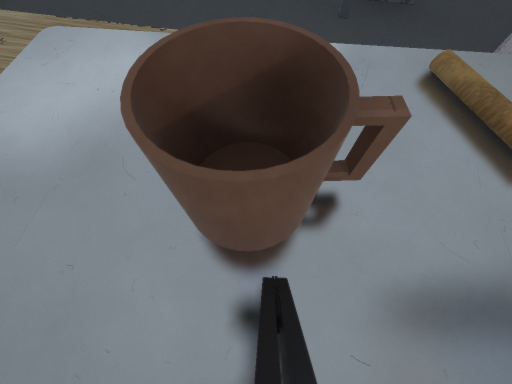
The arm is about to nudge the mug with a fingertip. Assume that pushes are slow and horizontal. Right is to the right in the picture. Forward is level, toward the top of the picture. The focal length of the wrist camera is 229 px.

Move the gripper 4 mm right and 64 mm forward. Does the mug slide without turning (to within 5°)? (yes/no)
no

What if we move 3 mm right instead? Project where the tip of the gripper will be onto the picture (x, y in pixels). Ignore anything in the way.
(279, 284)

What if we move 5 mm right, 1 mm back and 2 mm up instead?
(285, 286)

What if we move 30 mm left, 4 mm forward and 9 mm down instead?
(221, 279)

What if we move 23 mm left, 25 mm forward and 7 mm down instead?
(234, 241)
